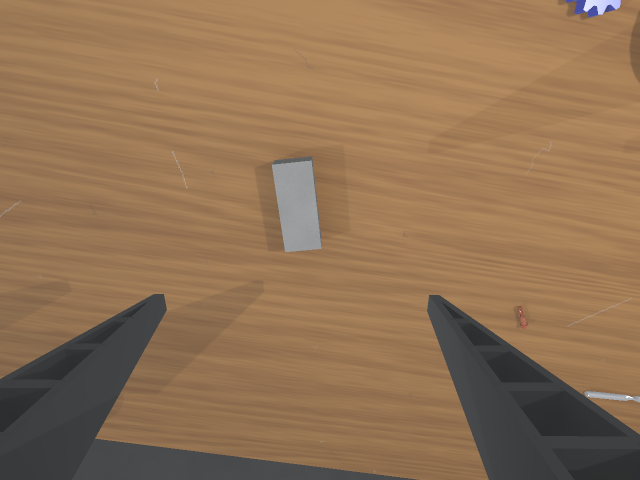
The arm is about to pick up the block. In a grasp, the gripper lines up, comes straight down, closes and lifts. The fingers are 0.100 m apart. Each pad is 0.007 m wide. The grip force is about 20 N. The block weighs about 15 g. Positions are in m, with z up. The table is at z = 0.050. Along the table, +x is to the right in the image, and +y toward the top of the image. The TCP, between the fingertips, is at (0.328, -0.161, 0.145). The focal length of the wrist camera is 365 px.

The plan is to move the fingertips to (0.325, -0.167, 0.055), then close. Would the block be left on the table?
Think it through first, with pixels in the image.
Open fingertips: (221, 232) and (384, 232)
Their height above the table: 0.005 m
Way in: clear.
The fingers overlap it by 0.009 m from their tips.
Width at the pads: 0.022 m
Once gripped, the pads press on it about 5° from head-on.
Weight: about 15 g
Center of mass: (298, 205), 0.018 m horizontally from the middle of where it's gripped
The pads can hold that.
Answer: No
